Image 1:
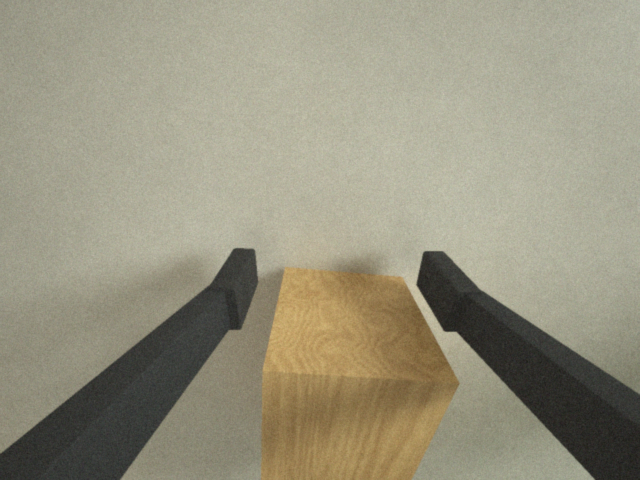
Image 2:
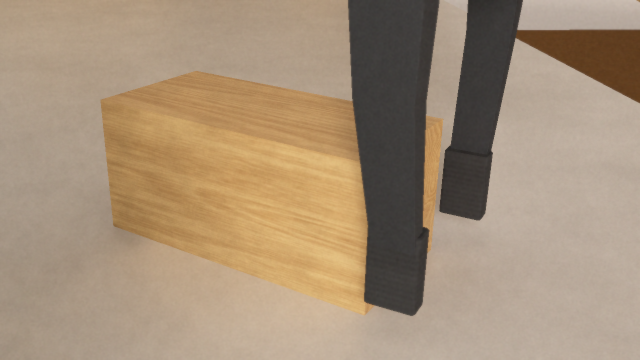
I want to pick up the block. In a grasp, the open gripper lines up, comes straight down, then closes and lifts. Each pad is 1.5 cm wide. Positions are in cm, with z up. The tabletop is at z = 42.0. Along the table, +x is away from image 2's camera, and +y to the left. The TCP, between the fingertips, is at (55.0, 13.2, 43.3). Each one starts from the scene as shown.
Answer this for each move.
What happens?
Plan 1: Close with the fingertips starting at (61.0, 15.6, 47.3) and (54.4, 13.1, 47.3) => It slips out as the fingers close.
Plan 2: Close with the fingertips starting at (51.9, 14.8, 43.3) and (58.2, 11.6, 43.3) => It slips out as the fingers close.
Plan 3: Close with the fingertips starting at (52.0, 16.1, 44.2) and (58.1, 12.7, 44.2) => It's held firmly, and lifts cleanly.
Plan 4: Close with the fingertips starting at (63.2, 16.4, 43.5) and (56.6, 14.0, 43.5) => A finger hits the block on the way in.
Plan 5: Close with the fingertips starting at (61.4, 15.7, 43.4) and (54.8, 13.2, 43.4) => It slips out as the fingers close.
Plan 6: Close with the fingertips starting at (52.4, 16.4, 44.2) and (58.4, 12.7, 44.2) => It's held firmly, and lifts cleanly.
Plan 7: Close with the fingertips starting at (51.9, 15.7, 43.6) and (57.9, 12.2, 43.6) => It's held firmly, and lifts cleanly.
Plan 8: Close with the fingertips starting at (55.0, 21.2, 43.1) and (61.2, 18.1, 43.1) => It's held firmly, and lifts cleanly.
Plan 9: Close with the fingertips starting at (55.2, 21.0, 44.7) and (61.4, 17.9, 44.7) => It's held firmly, and lifts cleanly.
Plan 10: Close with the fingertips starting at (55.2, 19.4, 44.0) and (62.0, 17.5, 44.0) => A finger hits the block on the way in.
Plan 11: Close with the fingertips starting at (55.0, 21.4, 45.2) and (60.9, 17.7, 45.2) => It's held firmly, and lifts cleanly.
